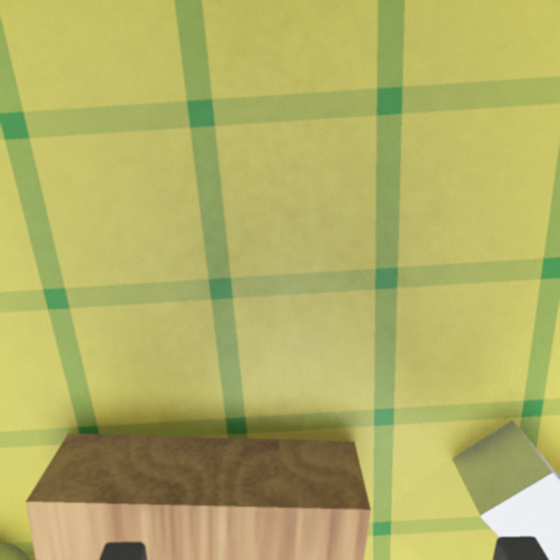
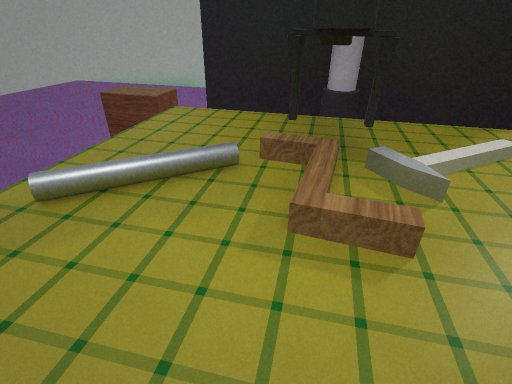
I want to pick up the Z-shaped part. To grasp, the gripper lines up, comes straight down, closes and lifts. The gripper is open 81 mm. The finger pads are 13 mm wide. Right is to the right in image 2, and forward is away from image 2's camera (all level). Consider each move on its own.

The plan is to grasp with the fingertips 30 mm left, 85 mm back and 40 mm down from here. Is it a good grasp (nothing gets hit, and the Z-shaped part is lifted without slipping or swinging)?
Yes

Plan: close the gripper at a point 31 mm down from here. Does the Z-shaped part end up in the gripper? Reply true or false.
false

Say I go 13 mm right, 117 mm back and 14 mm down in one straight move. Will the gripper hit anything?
No.

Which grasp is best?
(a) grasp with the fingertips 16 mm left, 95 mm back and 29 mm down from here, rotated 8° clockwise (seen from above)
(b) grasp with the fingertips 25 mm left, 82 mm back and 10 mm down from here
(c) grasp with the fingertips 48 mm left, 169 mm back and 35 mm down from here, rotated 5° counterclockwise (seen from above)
(a)

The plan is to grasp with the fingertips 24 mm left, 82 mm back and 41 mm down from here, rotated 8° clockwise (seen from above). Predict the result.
It's held firmly, and lifts cleanly.

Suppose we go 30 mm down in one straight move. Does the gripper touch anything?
Yes.

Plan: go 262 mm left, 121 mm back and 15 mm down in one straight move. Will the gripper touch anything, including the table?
No.
